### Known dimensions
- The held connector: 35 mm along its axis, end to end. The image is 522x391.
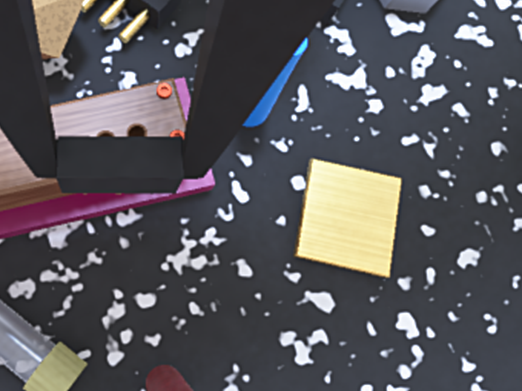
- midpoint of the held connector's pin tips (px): [118, 187]
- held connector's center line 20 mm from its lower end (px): [119, 171]
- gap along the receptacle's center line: 1.3 mm
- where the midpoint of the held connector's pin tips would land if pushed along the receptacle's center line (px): [118, 188]
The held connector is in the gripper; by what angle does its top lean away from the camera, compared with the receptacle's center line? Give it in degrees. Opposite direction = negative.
-0.3
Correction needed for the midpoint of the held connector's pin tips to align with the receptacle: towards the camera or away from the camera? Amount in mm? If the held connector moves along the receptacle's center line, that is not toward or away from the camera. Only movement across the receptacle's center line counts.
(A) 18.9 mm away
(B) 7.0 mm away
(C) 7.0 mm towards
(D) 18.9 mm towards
A
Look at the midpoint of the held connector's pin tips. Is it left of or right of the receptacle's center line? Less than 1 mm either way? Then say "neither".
right
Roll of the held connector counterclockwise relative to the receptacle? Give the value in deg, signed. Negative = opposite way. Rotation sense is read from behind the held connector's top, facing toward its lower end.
-13.8
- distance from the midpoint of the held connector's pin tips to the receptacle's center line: 19.3 mm
